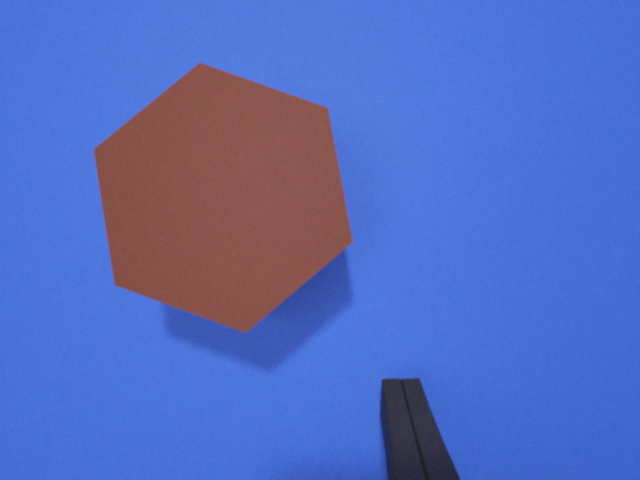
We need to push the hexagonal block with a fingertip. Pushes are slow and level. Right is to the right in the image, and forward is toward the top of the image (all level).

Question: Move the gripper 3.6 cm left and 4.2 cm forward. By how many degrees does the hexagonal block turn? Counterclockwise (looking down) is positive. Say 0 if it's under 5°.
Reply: 0
